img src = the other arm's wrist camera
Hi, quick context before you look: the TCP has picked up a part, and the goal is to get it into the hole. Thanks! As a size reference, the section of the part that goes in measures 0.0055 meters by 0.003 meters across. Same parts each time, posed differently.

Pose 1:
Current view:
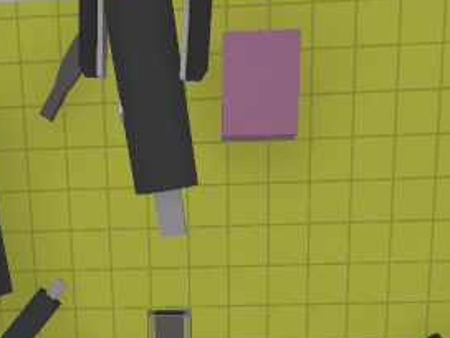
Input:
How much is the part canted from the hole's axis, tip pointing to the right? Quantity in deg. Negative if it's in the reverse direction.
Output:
8.7
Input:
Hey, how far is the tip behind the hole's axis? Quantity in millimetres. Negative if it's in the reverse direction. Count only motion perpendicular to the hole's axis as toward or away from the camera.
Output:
1.4
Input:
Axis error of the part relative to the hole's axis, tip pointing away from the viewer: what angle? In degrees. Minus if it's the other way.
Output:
0.8

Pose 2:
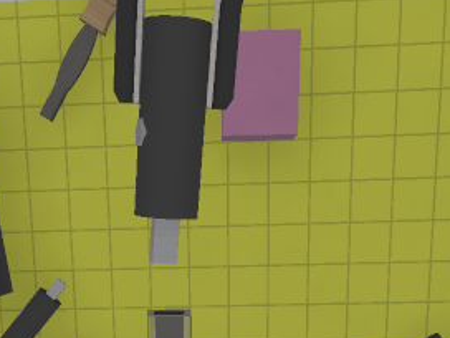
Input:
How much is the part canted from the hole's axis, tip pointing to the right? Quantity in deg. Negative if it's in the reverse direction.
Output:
-4.3
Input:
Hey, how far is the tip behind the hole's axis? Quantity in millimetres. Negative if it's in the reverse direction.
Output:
-1.1
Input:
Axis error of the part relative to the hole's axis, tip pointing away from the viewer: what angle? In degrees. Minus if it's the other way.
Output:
-0.1

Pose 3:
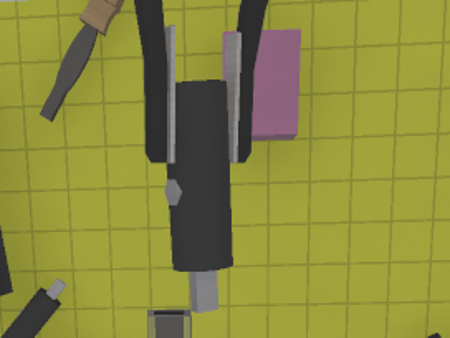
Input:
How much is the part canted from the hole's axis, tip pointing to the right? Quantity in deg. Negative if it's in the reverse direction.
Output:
3.1
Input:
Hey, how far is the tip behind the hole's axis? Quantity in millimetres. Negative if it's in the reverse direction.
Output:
0.9
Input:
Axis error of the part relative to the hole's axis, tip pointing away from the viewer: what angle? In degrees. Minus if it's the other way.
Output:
0.2

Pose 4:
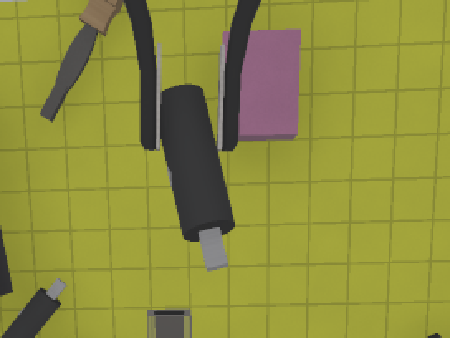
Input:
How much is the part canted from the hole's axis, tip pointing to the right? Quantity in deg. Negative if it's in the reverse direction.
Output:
12.4
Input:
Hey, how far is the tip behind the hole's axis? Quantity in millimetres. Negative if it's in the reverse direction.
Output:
22.4
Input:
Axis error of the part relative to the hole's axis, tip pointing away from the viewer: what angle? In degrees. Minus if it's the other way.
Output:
-26.8

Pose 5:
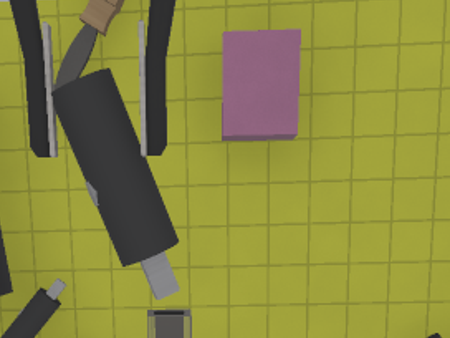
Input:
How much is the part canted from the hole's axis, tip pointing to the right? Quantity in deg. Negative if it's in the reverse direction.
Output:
21.8
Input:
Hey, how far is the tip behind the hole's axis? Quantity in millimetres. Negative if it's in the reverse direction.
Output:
0.3
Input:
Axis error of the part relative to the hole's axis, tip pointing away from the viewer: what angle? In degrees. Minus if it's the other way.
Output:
0.1

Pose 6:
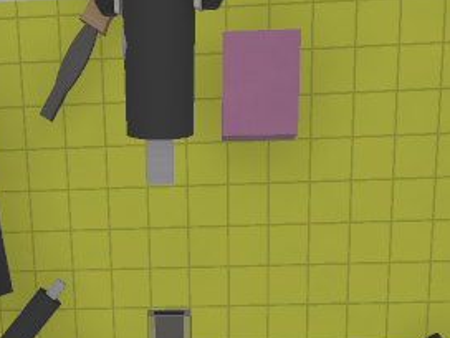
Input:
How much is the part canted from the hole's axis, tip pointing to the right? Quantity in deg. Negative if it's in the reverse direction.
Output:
-0.3
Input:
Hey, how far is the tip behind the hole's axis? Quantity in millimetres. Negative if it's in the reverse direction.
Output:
-0.9
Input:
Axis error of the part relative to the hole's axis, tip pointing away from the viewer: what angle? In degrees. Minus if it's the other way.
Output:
11.4

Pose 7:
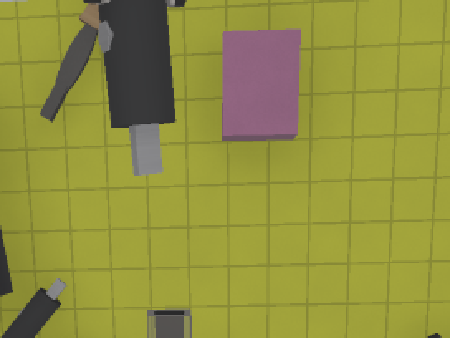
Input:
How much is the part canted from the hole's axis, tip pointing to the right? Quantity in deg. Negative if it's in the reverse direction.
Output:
4.5
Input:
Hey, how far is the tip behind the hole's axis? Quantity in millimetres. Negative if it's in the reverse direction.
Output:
0.1
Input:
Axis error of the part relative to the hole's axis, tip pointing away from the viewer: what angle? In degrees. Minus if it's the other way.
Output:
0.0

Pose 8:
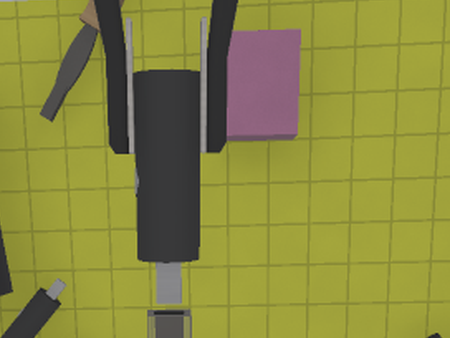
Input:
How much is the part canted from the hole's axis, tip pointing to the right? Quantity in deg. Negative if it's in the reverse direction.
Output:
0.0
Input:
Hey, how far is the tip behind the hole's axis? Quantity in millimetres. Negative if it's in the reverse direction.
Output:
0.0
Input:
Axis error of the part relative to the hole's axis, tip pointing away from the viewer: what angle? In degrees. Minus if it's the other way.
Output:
0.0
